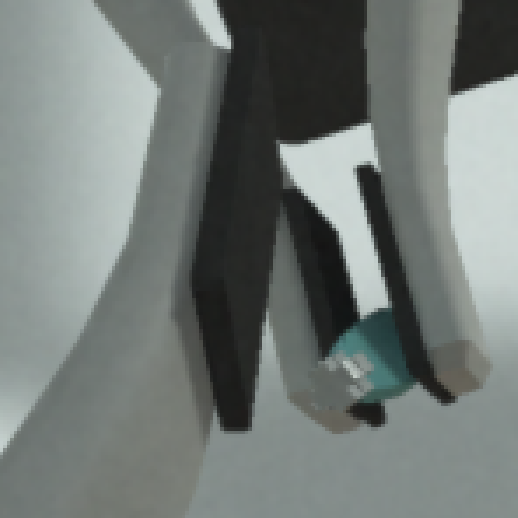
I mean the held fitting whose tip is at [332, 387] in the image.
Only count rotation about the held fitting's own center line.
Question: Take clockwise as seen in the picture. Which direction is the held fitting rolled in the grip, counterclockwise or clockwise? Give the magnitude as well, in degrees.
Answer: counterclockwise, 25 degrees

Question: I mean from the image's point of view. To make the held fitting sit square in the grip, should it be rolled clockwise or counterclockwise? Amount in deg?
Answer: clockwise, 25 degrees

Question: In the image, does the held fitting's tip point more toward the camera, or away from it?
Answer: toward
